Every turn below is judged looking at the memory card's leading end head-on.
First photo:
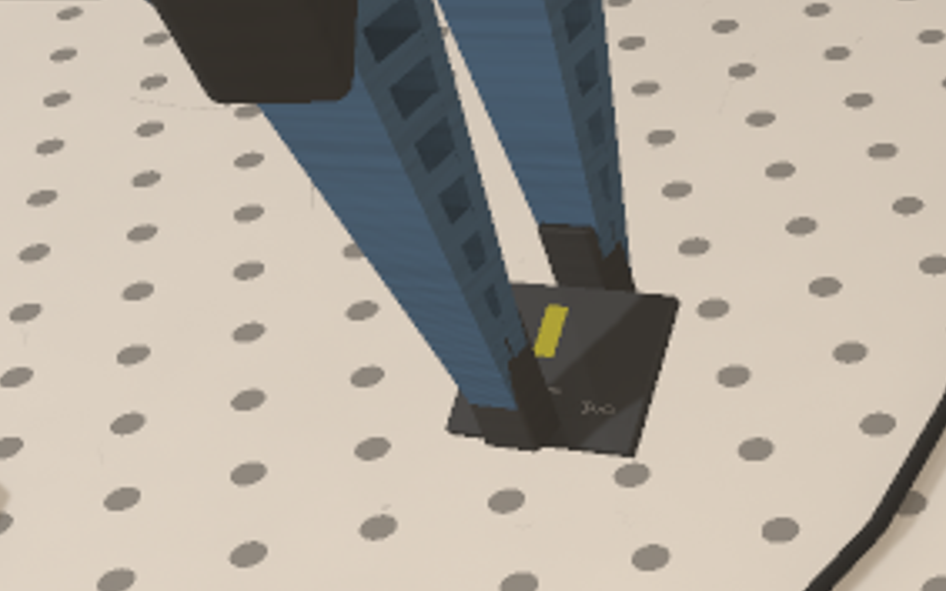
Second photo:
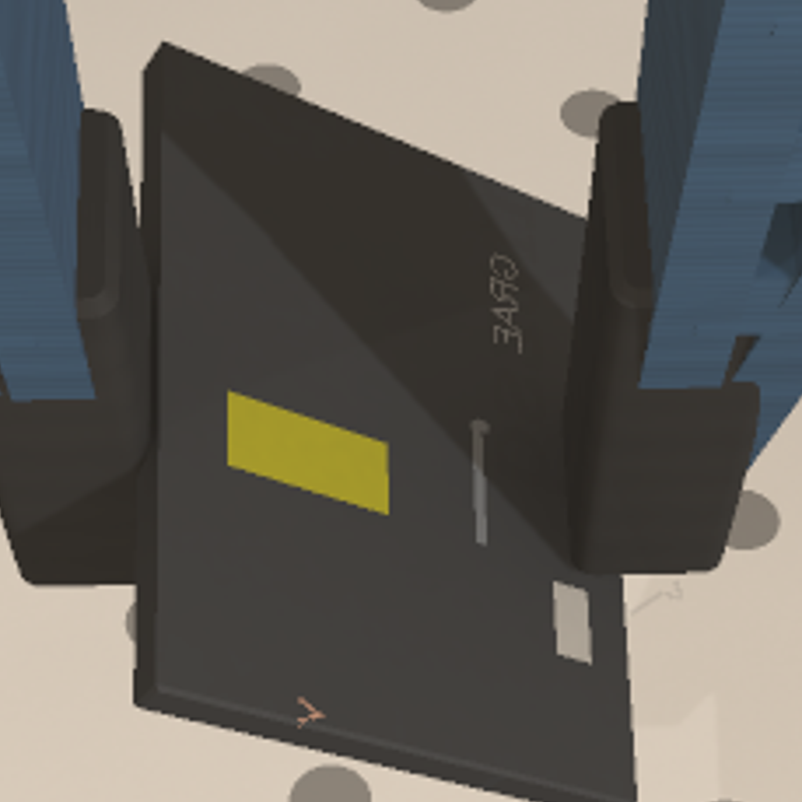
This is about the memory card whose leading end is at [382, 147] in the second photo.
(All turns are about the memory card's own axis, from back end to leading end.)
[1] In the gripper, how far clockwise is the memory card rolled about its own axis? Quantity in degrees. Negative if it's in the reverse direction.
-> -32
